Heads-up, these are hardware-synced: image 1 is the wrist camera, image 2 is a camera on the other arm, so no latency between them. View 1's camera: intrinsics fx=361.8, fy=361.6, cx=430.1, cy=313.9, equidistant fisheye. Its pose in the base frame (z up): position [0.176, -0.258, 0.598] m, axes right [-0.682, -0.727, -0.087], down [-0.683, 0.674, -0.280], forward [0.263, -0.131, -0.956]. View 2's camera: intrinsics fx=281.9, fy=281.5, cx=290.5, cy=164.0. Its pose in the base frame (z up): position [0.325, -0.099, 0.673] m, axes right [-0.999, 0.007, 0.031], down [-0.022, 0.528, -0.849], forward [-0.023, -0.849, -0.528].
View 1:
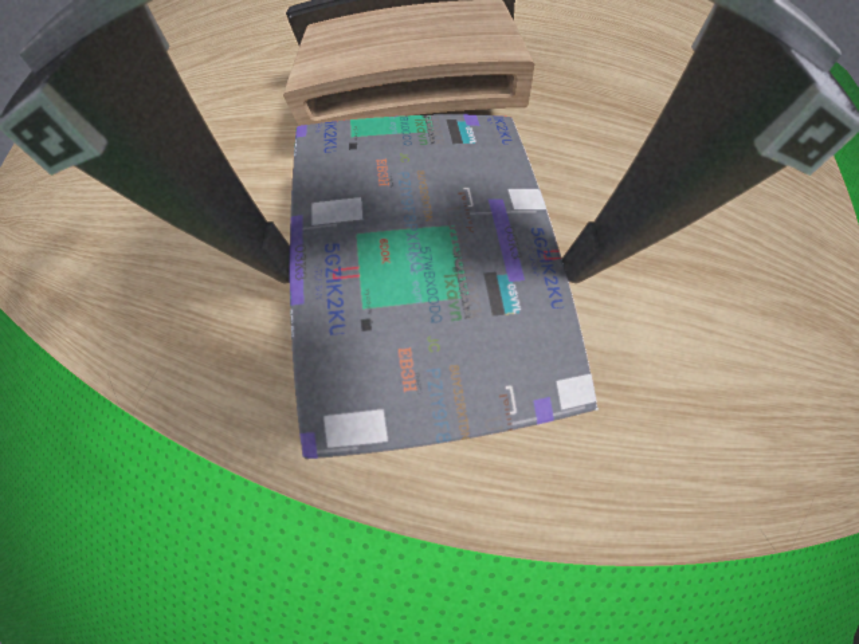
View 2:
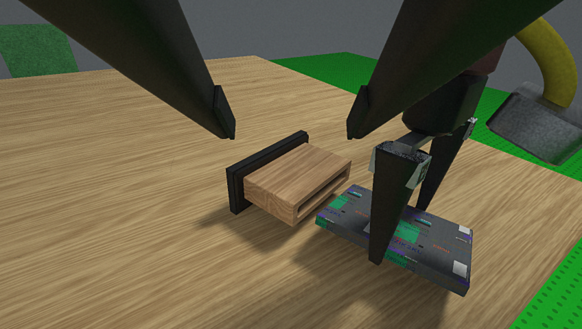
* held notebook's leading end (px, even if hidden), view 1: (406, 124)
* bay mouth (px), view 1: (409, 92)
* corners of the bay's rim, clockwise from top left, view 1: (304, 101), (514, 75), (512, 95), (313, 119)
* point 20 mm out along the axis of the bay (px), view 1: (410, 122)
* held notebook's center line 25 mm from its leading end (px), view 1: (414, 168)
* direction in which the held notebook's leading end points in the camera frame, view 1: [-0.15, -0.95, 0.28]
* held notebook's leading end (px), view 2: (336, 201)
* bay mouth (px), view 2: (325, 190)
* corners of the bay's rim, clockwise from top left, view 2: (298, 208), (347, 168), (346, 176), (297, 217)
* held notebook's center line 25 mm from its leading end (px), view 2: (359, 211)
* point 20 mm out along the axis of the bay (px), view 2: (341, 198)
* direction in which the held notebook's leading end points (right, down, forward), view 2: [-0.83, -0.33, 0.46]
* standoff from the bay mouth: 15 mm
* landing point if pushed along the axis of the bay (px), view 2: (323, 195)
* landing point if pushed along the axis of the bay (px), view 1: (406, 101)

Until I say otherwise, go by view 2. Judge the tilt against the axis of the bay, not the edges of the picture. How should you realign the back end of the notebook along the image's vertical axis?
Tilt it down

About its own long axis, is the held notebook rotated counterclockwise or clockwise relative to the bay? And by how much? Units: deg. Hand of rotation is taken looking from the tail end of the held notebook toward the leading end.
11° clockwise

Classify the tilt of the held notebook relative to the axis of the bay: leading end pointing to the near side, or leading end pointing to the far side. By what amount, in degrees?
4° to the near side

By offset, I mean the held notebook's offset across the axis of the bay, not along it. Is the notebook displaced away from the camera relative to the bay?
Yes

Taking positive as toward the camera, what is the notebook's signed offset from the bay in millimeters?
-2 mm

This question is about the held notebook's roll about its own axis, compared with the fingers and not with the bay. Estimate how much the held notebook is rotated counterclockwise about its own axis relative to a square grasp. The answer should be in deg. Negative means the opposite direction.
-6

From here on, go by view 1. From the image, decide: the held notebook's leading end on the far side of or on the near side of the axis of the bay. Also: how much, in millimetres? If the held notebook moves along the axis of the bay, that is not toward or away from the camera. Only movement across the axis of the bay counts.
5 mm to the far side

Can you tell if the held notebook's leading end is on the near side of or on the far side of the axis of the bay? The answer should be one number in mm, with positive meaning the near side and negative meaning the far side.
-5
